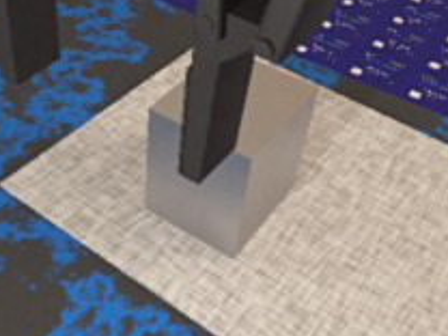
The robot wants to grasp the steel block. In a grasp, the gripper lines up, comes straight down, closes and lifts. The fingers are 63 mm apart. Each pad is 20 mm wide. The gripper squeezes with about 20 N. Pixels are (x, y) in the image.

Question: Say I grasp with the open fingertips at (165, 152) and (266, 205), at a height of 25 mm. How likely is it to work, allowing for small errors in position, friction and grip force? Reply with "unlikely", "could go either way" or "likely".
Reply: could go either way
